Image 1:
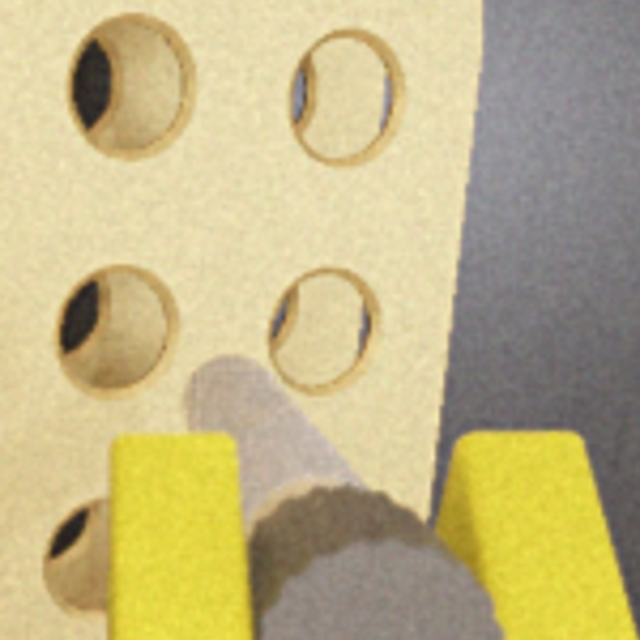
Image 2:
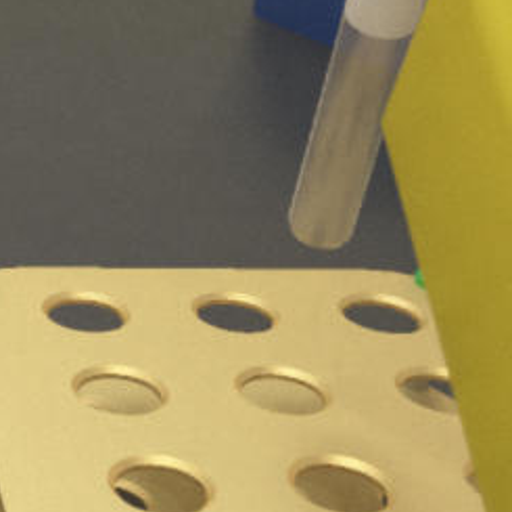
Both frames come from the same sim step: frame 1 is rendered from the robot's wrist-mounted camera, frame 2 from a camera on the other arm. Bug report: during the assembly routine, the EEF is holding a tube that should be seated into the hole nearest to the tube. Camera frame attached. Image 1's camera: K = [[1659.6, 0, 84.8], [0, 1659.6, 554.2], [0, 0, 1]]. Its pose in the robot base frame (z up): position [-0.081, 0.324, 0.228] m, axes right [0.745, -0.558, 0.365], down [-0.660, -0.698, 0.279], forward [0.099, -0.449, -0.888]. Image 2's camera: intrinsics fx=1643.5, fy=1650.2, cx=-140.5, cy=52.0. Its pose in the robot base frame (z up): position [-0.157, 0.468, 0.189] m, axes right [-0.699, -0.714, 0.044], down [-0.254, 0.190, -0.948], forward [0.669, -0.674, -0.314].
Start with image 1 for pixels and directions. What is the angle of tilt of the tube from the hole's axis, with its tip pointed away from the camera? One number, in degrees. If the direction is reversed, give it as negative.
21
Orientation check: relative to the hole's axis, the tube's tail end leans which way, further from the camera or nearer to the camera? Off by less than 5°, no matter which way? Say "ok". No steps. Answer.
Nearer
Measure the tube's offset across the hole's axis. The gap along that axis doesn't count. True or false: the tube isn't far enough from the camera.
False
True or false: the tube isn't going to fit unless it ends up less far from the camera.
True
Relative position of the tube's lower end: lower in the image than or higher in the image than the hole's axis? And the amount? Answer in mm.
Lower, 1.9 mm
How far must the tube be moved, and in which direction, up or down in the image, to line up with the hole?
1.9 mm up
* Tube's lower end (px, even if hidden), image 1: (230, 402)
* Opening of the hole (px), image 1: (118, 333)
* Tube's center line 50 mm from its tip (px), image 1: (294, 513)
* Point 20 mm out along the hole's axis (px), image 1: (195, 366)
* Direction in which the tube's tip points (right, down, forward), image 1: [0.00, -0.24, 0.97]
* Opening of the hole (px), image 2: (283, 389)
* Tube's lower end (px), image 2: (319, 227)
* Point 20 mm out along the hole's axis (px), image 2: (299, 273)
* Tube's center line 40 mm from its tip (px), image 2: (378, 22)
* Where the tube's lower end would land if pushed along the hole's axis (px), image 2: (296, 388)
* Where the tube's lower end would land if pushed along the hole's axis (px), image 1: (120, 353)
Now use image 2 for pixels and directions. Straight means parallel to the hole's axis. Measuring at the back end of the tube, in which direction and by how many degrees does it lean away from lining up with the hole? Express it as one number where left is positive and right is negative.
-6°
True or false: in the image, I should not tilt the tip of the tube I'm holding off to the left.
True
